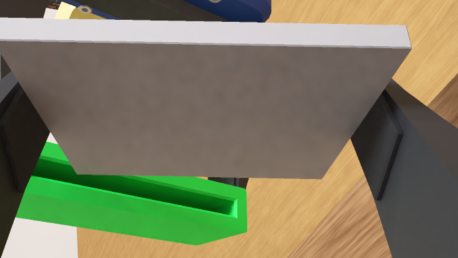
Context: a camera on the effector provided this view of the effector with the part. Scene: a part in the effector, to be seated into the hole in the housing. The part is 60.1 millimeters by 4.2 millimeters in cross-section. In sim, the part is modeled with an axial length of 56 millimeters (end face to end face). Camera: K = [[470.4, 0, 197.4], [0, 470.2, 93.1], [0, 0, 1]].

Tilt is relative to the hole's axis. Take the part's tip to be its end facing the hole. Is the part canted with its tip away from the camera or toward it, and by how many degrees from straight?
Tip away from the camera, 28°
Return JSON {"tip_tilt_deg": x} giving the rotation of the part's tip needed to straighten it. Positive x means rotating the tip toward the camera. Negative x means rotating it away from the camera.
{"tip_tilt_deg": 28}
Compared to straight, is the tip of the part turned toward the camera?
No
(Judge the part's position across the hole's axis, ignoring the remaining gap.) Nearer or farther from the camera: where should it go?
nearer
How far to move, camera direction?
5.2 mm toward the camera.
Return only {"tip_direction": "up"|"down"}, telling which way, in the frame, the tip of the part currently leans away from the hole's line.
{"tip_direction": "down"}
